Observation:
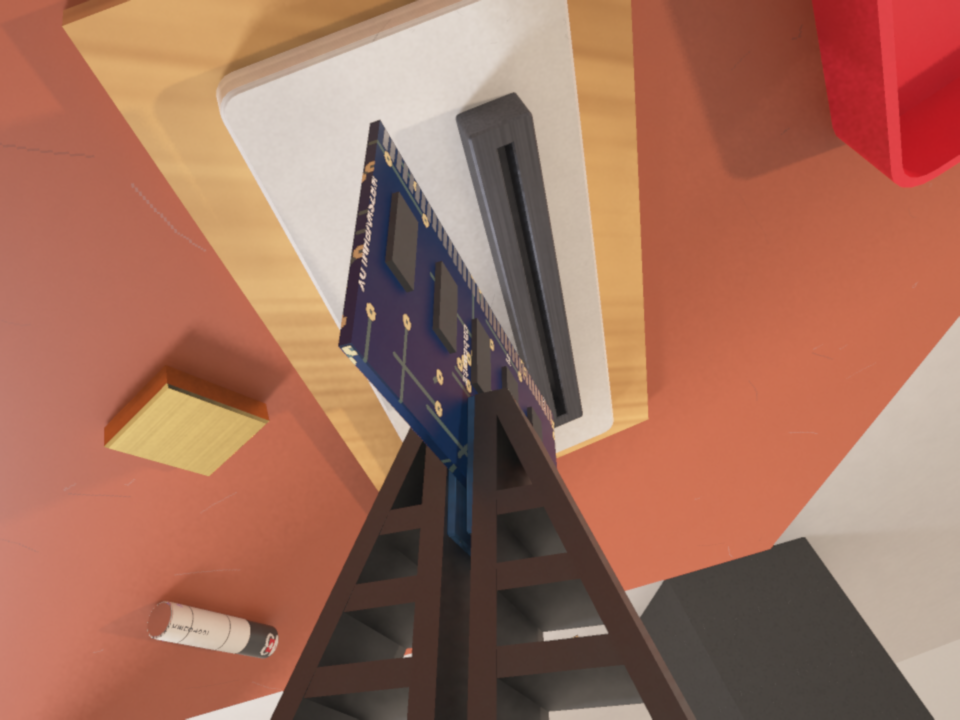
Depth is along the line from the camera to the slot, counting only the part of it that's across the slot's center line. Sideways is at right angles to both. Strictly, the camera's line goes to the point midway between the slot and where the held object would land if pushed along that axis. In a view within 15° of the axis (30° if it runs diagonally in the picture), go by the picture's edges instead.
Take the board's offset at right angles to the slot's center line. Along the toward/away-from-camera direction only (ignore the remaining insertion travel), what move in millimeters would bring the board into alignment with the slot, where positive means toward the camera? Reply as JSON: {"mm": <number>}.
{"mm": -20}
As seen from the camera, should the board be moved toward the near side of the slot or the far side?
far
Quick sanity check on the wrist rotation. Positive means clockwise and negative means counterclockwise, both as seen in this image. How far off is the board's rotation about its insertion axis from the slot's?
-10.1°
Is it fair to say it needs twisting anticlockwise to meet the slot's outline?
No
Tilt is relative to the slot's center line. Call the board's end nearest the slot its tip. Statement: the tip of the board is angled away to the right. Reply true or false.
true
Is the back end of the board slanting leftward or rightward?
It slants leftward.
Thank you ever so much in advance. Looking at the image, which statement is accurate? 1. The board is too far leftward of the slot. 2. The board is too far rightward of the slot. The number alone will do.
1
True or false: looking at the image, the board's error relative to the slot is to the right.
False
